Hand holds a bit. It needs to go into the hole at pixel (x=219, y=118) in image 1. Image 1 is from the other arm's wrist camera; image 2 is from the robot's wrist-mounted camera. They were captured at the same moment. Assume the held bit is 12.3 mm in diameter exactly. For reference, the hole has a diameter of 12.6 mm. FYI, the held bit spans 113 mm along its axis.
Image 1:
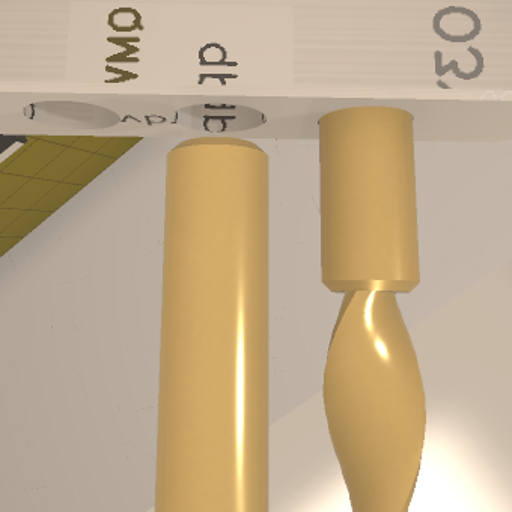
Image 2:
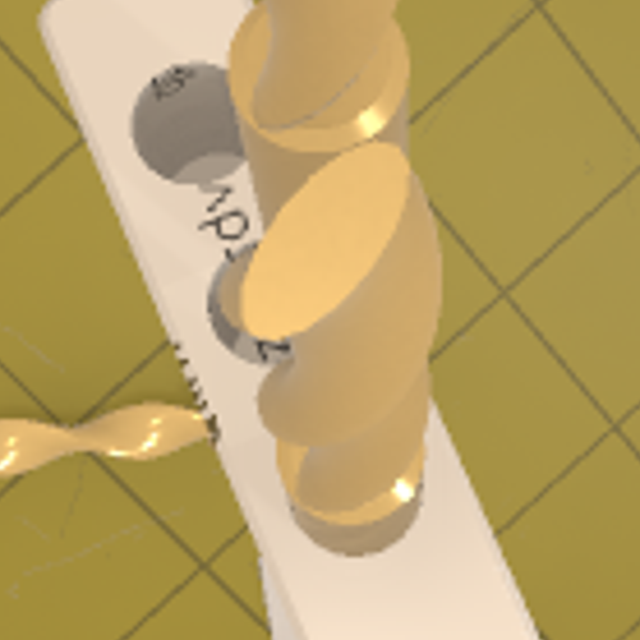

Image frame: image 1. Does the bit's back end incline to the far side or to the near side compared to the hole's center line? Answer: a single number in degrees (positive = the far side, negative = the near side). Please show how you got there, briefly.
If it were straight, the bit would be seen about 75° from end-on
It's seen about 75° from end-on
Its back end leans 75 - 75 = 0°
Final answer: 0
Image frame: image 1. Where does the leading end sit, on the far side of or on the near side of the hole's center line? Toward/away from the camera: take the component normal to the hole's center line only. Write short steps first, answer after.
Image 1: leading end at [218, 147], hole at [219, 118]
Image 2: leading end at [338, 258], hole at [273, 302]
Let g be the gap along the axis, d the offset away from image 1's camera, and s the offset to the right in image 1
s ≈ -0.1 mm
In image 1 it looks 3.5 mm out along the axis: 0.95 g + 0.3 d = 3.5
In image 2 it looks 6.8 mm across the axis (right is positive): -0.99 d + 0.15 s = 6.8
Solving: g = 5.9 mm, d = -6.9 mm
Final answer: near side
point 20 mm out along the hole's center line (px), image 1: [216, 269]
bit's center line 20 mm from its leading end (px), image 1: [215, 316]
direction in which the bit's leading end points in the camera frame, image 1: [0.01, -0.98, 0.20]
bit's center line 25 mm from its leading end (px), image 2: [329, 176]
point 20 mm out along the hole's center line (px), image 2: [259, 245]
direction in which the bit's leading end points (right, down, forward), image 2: [0.04, 0.22, 0.97]
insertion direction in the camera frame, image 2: [0.03, 0.22, 0.97]
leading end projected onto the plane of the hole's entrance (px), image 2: [339, 274]
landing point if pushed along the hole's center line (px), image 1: [218, 101]
